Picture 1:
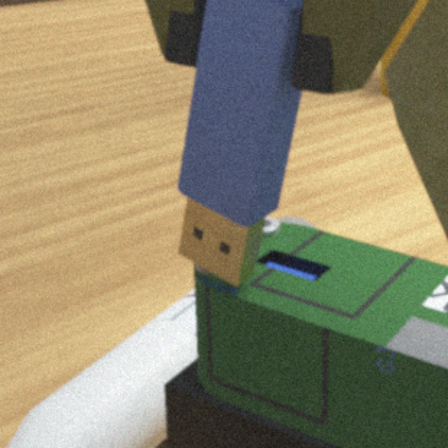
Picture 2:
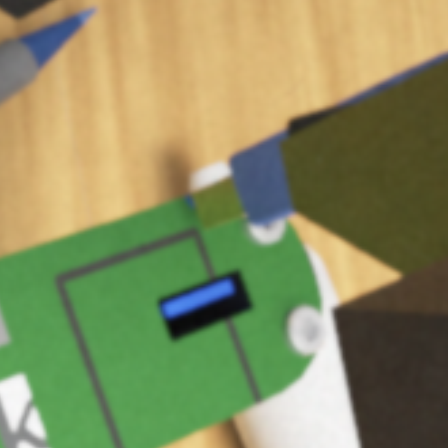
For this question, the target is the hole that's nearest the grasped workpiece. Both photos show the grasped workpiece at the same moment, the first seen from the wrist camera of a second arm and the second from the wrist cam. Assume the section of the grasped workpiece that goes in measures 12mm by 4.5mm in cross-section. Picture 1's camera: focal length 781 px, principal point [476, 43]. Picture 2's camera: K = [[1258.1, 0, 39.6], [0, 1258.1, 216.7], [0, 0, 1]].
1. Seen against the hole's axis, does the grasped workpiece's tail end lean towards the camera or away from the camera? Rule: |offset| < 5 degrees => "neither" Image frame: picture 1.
towards
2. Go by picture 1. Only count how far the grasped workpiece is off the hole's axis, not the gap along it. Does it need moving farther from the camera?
Yes.
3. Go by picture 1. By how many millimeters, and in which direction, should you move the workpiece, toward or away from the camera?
3 mm away from the camera
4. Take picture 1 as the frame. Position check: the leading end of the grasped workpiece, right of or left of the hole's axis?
left
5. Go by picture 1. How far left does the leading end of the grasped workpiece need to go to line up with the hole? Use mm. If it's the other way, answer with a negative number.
-12
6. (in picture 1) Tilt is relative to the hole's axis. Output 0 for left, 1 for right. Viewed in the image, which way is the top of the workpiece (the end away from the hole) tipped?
1
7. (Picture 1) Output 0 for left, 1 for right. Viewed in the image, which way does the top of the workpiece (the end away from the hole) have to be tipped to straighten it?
0
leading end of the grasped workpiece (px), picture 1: [216, 264]
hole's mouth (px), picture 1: [293, 264]
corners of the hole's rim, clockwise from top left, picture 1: [254, 261], [272, 249], [332, 267], [315, 281]
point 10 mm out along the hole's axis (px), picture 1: [293, 210]
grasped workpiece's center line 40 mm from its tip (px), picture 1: [257, 35]
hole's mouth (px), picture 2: [206, 304]
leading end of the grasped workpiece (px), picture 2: [241, 195]
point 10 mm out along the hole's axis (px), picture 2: [263, 287]
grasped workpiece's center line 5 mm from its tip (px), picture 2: [262, 187]
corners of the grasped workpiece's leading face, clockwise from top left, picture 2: [188, 192], [279, 161], [293, 198], [203, 231]
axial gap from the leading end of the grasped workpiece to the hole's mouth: 3 mm
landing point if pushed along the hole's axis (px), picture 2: [225, 202]
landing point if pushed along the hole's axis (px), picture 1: [216, 280]
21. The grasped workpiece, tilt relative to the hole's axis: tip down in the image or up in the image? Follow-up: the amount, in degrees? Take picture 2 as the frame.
up, 1 degree
